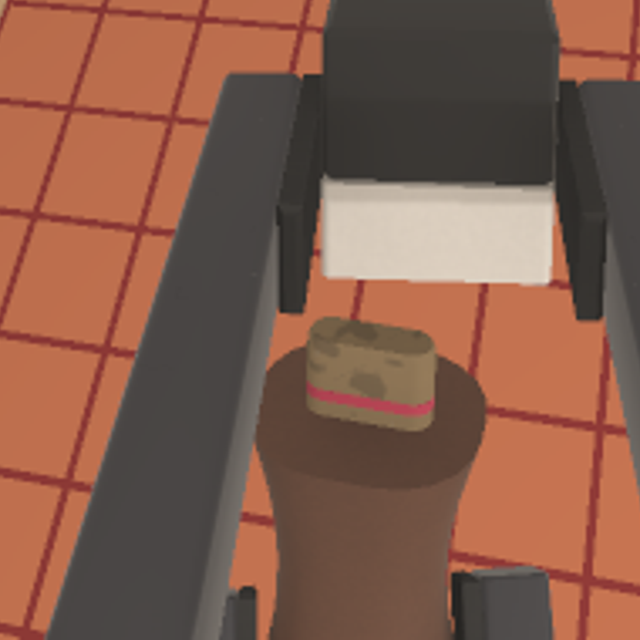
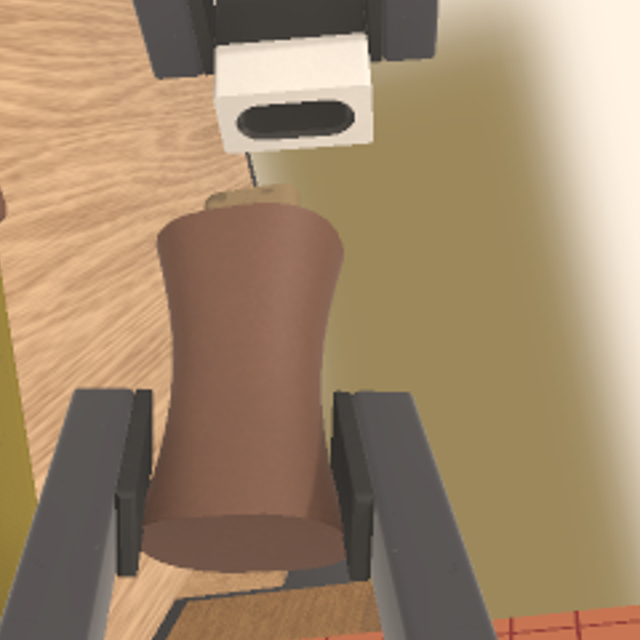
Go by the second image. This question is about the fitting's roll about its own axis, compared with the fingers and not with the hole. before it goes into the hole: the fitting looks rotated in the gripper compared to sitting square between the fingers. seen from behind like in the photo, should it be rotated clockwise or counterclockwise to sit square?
clockwise

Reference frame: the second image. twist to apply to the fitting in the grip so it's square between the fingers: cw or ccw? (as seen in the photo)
cw

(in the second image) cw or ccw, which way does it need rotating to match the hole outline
cw

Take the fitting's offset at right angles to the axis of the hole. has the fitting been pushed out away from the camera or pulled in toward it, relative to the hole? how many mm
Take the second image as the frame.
pushed out away from the camera, 2.2 mm

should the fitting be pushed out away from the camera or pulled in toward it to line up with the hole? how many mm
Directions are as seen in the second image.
pulled in toward the camera, 2.2 mm

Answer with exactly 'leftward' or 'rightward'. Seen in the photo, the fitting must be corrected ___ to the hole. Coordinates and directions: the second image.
rightward

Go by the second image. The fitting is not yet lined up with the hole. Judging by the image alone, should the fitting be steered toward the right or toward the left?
Toward the right

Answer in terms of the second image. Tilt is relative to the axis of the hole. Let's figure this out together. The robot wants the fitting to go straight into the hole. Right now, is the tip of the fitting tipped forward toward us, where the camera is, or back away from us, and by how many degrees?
Forward toward us, 1.8 degrees.

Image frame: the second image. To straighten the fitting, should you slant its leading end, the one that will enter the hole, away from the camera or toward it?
away

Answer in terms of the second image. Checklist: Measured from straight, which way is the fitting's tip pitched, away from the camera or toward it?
The tip is pitched 1.8° toward the camera.
